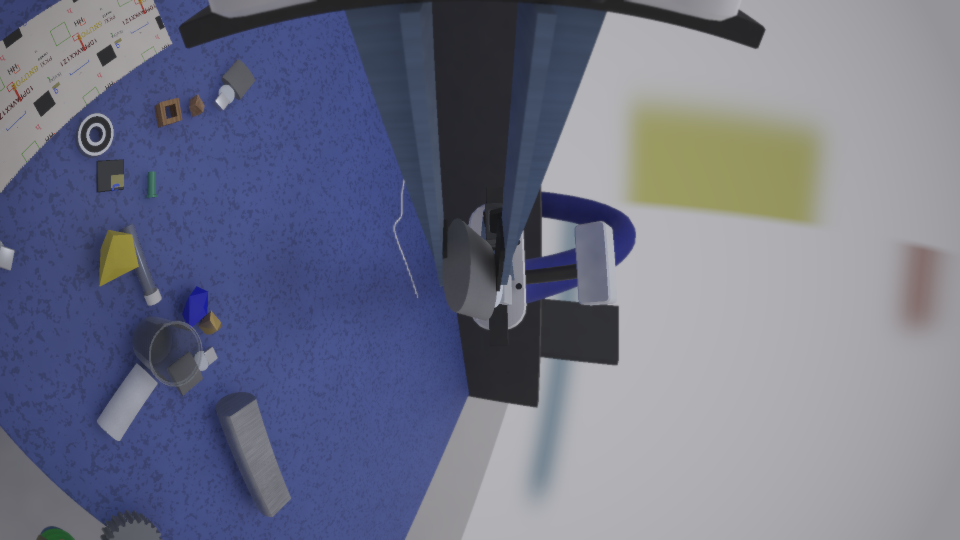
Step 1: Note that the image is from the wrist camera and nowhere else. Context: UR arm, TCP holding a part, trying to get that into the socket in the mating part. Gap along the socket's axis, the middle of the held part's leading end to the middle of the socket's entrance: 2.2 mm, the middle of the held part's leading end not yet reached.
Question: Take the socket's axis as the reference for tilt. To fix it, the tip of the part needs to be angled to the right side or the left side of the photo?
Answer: It needs to be angled to the left side.

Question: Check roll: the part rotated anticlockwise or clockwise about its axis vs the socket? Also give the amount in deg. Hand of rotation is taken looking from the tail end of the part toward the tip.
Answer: 0°

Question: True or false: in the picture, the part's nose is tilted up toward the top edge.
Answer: False

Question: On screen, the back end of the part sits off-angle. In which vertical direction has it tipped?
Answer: Up

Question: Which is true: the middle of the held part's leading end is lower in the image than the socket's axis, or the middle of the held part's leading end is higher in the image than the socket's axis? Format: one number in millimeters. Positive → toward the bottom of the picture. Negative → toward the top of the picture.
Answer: 31.5

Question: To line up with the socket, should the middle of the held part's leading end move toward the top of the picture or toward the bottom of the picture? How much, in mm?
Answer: up, 31.5 mm

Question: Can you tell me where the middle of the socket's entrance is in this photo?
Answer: [498, 220]

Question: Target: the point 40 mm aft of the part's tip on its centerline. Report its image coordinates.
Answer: [467, 270]

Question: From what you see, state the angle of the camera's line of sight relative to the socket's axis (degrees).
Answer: 16°

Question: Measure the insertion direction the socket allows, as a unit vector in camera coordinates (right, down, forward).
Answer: [0.04, 0.15, 0.99]

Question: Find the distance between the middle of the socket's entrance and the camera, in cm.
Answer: 16.9 cm

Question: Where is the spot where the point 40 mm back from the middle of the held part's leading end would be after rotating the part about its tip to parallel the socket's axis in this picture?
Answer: [505, 279]

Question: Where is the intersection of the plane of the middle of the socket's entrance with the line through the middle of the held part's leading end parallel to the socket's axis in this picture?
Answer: [503, 291]

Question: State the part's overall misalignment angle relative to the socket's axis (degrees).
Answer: 19°
